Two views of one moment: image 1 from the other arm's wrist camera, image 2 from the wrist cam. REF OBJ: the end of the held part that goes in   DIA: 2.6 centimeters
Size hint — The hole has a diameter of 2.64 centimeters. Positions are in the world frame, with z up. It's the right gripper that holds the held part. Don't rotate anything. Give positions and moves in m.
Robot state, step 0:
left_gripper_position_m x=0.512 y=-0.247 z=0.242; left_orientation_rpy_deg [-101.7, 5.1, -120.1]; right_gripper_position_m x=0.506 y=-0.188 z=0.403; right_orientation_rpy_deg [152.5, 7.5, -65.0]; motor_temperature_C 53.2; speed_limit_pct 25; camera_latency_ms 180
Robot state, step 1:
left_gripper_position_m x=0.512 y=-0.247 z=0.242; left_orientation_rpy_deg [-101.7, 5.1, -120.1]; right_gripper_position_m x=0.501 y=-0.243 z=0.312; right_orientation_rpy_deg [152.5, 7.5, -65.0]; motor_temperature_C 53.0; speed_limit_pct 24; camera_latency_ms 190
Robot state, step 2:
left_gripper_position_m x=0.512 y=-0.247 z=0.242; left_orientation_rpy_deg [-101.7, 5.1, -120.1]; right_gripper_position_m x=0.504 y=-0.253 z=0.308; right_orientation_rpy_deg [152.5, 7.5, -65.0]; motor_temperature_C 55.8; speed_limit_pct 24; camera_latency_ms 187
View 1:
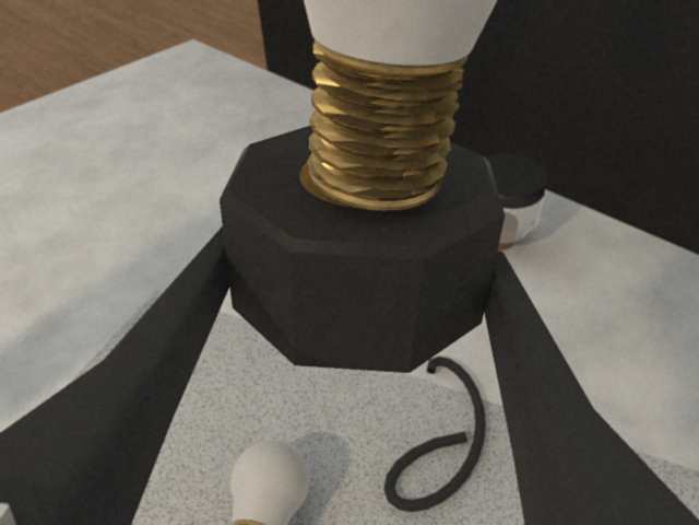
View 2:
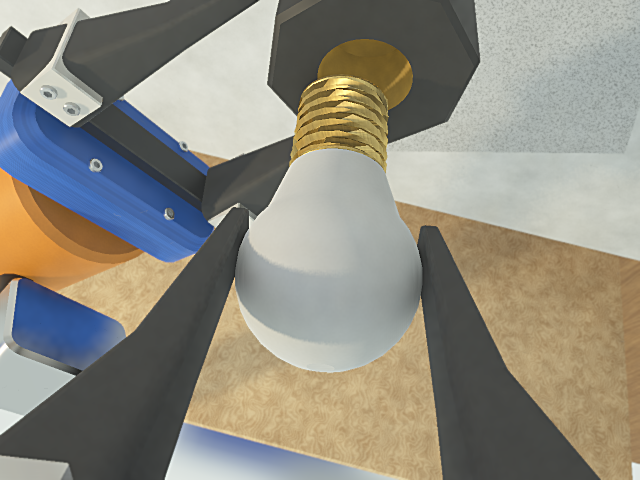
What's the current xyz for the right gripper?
x=0.504 y=-0.253 z=0.308
